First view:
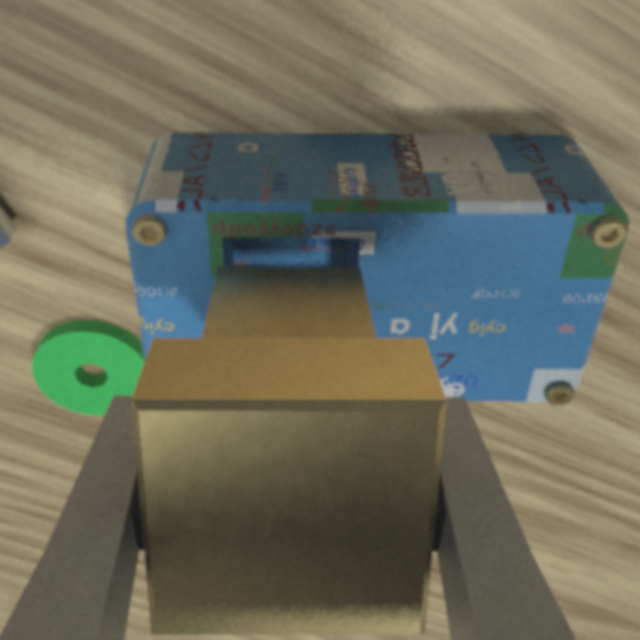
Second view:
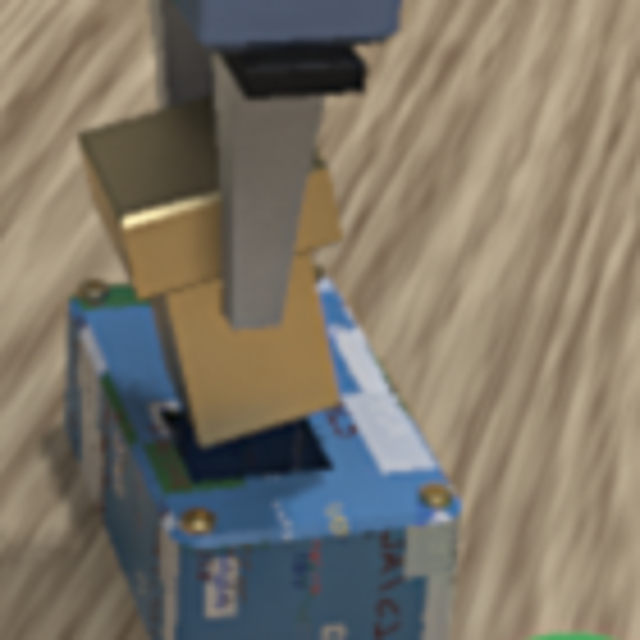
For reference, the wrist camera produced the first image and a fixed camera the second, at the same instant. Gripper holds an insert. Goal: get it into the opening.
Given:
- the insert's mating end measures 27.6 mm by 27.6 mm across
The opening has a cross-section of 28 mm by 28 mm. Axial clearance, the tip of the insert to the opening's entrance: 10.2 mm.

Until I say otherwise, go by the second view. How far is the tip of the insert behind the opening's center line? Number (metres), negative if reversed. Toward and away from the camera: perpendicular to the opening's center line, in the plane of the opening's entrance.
-0.0001

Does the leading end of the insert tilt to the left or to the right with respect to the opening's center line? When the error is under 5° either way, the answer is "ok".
Right

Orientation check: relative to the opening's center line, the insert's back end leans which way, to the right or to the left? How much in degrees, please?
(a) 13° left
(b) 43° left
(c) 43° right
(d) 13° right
a

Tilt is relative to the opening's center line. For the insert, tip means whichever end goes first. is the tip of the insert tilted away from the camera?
yes

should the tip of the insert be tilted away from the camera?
no
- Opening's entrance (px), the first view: (291, 291)
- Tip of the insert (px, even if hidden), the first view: (288, 327)
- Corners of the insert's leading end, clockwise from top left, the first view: (224, 269), (353, 270), (349, 381), (227, 381)
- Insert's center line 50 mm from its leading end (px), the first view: (288, 501)
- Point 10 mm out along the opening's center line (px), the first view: (290, 322)
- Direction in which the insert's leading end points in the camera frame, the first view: [-0.01, -0.35, 0.94]
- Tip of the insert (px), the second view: (254, 394)
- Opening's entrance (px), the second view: (245, 439)
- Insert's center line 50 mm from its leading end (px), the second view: (205, 171)
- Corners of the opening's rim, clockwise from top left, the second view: (157, 410), (297, 397), (335, 469), (191, 484)
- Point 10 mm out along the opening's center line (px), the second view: (248, 394)
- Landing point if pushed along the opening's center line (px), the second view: (251, 440)
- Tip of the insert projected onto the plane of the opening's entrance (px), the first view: (289, 295)
